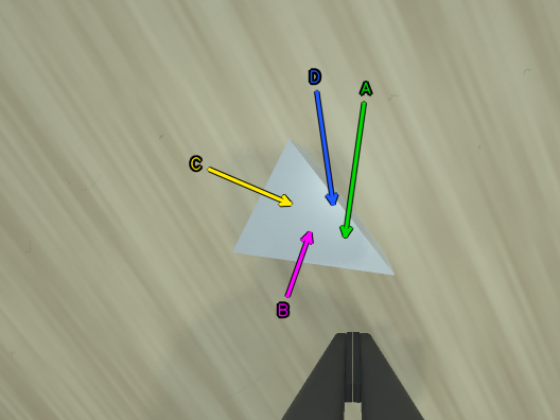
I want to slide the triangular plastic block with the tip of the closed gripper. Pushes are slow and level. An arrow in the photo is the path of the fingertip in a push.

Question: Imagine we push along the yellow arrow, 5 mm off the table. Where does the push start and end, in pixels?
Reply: From (209, 169) to (289, 203)

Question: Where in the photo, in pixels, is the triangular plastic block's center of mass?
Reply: (312, 218)

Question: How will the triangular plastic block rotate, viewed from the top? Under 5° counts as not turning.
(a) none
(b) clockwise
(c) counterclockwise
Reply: a
